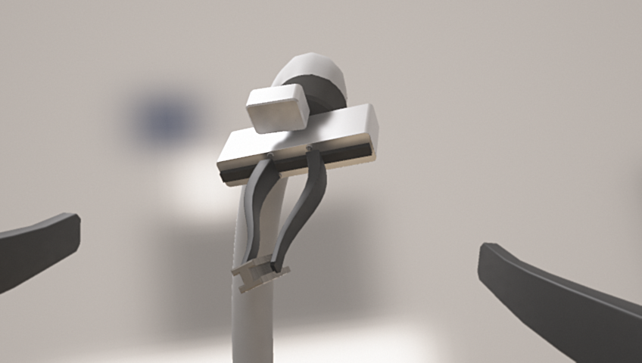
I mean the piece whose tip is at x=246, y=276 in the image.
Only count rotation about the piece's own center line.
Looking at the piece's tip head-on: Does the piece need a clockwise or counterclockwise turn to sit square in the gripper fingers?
Clockwise

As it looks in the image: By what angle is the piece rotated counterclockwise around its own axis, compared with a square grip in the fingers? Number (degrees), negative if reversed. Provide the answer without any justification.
17

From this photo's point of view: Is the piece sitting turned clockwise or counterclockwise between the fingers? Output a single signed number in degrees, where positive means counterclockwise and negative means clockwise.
17
